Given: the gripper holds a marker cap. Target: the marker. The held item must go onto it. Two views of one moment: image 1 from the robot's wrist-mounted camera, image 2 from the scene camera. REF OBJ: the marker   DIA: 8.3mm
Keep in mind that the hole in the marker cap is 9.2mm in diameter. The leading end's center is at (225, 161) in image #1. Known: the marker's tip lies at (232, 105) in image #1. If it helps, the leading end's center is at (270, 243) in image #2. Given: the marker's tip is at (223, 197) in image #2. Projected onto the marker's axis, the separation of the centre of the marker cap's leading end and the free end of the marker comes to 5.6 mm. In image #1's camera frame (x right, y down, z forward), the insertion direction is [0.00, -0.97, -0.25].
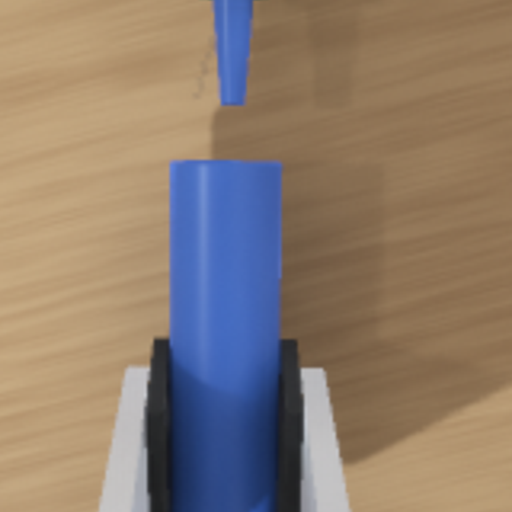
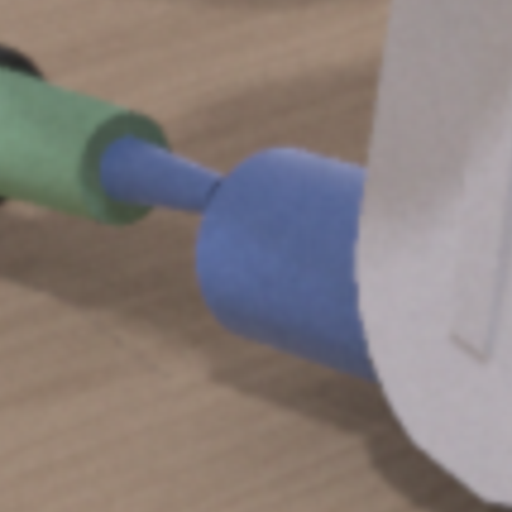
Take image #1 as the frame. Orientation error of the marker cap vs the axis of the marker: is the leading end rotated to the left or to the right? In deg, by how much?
0.0 deg
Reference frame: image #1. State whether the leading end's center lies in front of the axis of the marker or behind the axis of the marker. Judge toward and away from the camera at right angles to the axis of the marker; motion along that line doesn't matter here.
Behind
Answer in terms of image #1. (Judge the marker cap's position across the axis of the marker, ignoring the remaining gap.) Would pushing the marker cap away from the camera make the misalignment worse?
Yes
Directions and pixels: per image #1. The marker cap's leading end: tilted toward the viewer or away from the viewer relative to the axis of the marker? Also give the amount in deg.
0.0 deg
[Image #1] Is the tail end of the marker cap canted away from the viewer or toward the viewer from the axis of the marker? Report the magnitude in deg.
0.0 deg
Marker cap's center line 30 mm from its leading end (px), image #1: (224, 440)
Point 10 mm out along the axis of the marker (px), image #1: (232, 205)
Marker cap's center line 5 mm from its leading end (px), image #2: (321, 259)
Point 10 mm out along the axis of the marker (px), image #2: (323, 227)
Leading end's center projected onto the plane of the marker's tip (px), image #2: (215, 227)
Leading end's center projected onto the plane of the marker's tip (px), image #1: (225, 105)
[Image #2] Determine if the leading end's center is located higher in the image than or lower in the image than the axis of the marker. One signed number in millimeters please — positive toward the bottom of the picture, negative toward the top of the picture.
+1.9
